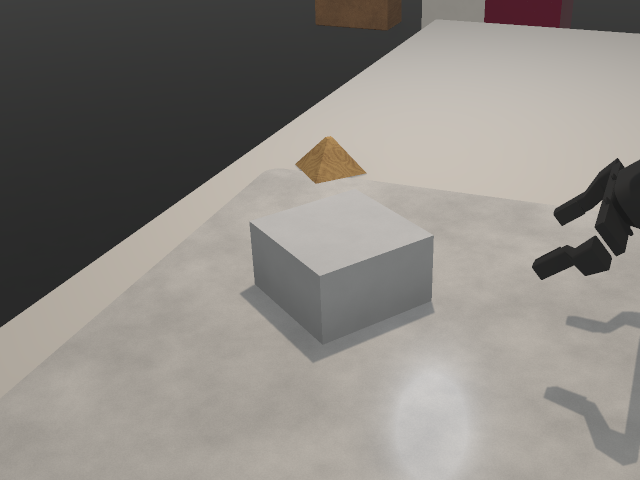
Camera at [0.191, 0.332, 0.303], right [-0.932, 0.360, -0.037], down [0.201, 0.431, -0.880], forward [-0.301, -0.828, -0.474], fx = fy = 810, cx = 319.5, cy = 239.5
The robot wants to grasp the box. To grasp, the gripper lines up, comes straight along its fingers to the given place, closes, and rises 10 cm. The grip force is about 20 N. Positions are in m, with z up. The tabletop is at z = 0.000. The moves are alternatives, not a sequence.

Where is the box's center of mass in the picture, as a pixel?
[340, 260]

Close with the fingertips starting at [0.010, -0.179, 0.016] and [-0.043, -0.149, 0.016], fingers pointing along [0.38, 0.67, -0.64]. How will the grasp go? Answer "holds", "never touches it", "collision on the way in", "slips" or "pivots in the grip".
slips

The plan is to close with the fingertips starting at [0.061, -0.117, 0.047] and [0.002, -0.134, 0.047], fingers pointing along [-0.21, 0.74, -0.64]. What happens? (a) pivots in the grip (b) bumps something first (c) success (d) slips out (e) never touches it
b
